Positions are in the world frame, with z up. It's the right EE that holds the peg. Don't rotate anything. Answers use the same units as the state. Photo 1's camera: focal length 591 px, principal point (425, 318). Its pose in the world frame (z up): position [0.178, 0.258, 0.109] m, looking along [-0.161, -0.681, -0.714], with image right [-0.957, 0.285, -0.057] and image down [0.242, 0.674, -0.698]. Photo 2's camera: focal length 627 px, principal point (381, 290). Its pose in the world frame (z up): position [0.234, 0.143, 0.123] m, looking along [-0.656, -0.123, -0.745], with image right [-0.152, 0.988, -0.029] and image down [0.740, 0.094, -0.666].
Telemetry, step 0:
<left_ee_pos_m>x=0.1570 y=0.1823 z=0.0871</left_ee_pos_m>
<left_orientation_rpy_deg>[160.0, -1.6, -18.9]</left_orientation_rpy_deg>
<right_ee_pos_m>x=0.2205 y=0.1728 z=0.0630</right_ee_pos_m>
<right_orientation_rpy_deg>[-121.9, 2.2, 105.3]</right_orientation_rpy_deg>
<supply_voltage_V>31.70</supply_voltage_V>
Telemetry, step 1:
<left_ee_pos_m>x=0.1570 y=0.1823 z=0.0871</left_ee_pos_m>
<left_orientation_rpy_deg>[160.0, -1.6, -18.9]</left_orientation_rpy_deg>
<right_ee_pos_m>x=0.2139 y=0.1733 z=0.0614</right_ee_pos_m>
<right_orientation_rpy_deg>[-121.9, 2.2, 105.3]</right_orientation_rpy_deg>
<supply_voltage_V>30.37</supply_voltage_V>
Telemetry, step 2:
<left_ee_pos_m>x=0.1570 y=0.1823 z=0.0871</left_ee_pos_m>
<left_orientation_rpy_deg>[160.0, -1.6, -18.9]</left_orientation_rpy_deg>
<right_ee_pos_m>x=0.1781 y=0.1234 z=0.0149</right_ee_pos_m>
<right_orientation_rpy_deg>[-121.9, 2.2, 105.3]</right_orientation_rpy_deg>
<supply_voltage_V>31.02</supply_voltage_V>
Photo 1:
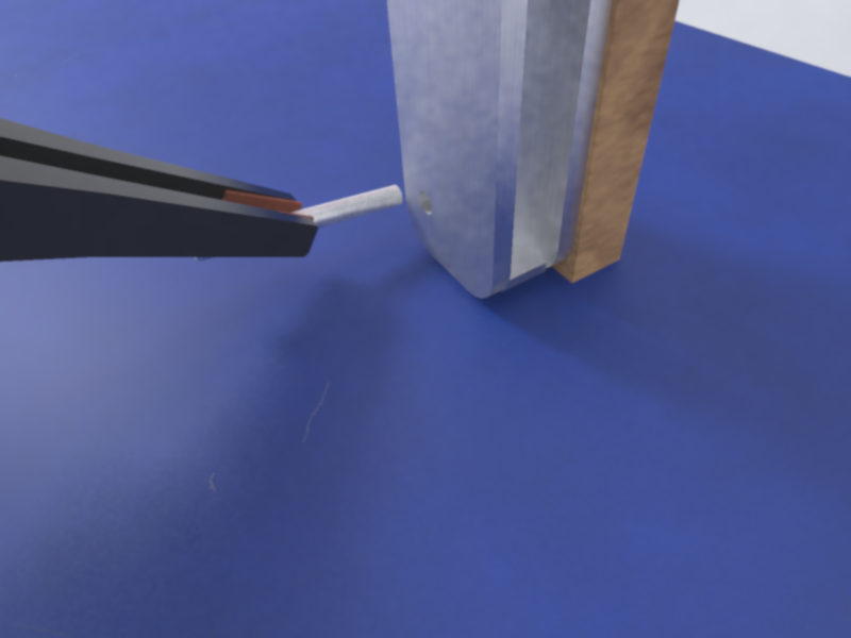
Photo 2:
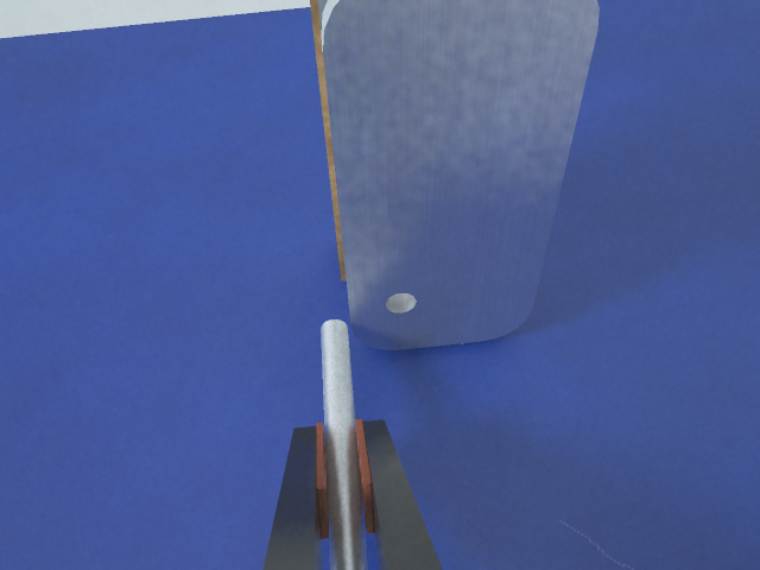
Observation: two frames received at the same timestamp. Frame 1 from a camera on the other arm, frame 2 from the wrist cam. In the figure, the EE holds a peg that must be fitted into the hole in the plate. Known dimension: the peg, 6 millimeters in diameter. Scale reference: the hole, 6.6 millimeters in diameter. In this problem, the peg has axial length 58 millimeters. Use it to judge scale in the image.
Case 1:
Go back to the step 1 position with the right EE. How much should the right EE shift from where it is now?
x=0.0358 y=0.0499 z=0.0465
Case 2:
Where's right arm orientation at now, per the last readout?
[-121.9, 2.2, 105.3]
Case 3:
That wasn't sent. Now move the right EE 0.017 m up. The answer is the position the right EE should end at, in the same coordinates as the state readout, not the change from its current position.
x=0.1781 y=0.1234 z=0.0319
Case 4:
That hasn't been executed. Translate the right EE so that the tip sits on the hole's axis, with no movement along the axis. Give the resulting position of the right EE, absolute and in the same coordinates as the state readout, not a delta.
x=0.1742 y=0.1380 z=0.0206
